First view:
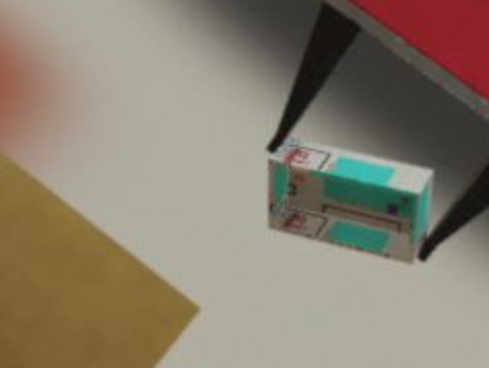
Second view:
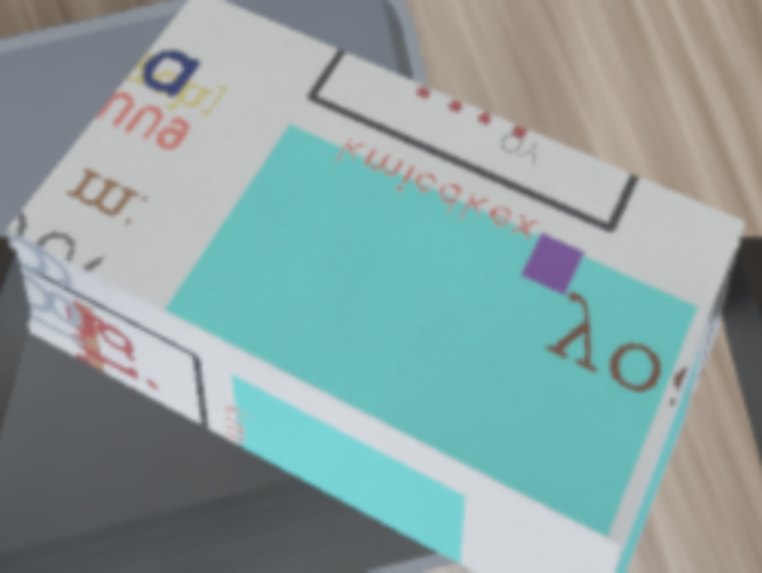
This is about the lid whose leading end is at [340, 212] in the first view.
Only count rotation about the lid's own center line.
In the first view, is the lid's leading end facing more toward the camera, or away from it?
Toward
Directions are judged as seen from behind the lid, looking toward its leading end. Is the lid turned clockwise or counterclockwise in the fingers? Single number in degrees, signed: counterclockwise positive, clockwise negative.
-28
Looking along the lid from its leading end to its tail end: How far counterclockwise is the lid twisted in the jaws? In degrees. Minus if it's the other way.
28
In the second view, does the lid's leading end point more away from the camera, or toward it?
Away
